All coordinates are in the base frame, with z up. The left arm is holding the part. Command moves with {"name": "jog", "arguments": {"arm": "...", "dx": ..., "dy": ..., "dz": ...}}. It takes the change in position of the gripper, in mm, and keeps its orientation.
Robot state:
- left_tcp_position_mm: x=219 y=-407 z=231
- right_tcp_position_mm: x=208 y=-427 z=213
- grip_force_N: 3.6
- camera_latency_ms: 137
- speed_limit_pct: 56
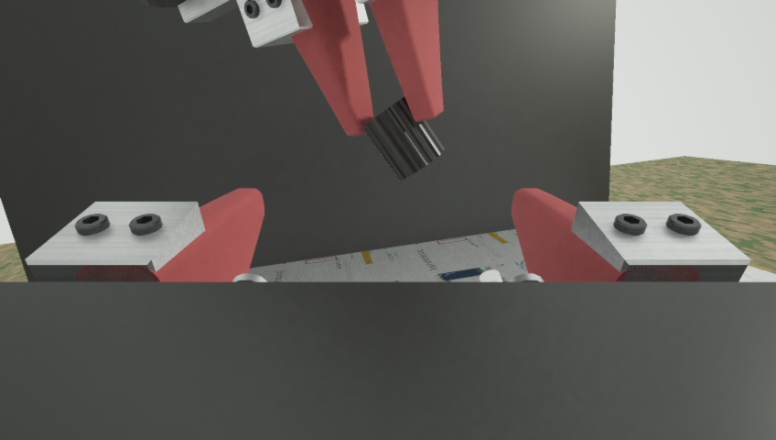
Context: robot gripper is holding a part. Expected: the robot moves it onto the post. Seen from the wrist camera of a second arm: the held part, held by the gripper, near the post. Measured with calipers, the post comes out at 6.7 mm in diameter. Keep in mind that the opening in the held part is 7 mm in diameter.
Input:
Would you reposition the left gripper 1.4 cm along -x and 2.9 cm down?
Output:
{"name": "jog", "arguments": {"arm": "left", "dx": -14, "dy": 0, "dz": -29}}
